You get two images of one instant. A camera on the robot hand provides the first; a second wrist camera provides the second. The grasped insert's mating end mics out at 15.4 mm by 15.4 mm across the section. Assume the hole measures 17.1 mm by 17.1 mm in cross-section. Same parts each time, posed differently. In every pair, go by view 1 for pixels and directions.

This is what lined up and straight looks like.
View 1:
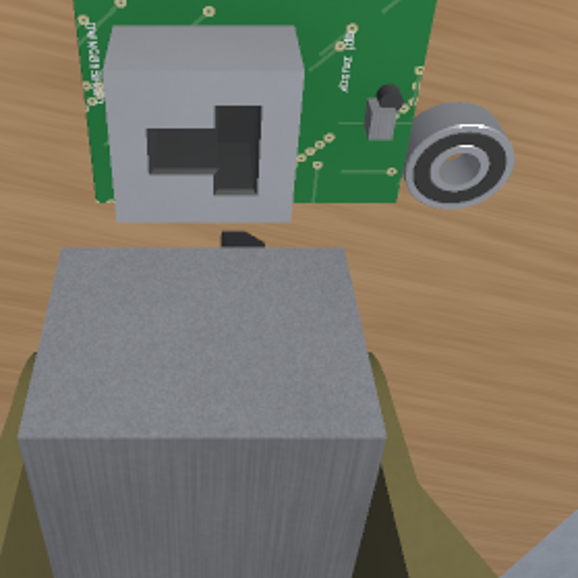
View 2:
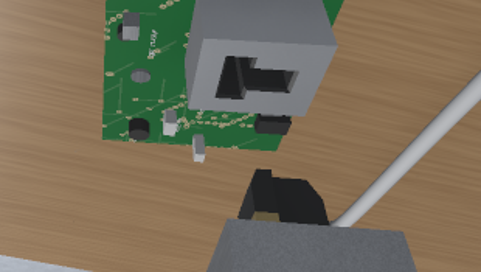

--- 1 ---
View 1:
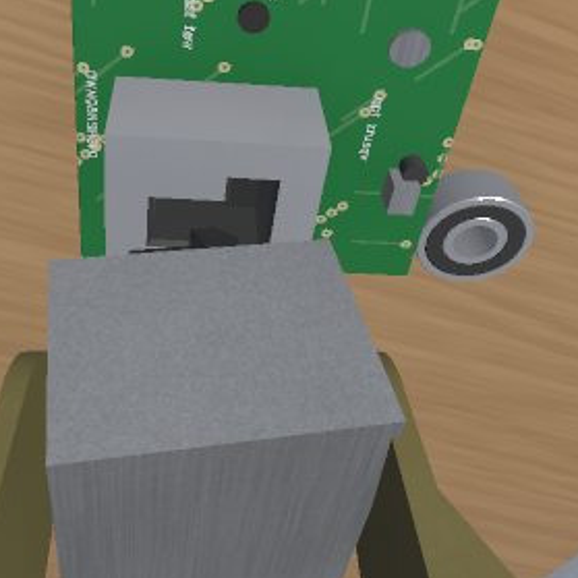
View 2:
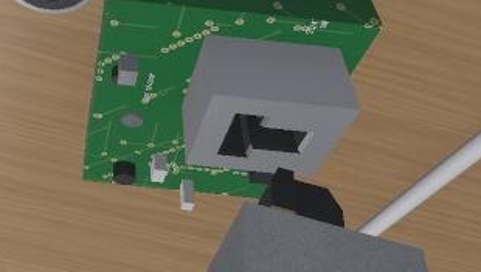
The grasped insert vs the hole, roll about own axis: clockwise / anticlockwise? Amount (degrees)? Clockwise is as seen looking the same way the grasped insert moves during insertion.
1 degree anticlockwise

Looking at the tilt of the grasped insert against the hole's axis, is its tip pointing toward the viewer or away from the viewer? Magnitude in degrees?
1 degree toward

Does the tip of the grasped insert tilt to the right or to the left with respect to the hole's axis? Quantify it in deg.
10 degrees left
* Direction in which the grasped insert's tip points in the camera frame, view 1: [-0.16, -0.59, 0.79]
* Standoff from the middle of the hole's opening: 0.0090 m
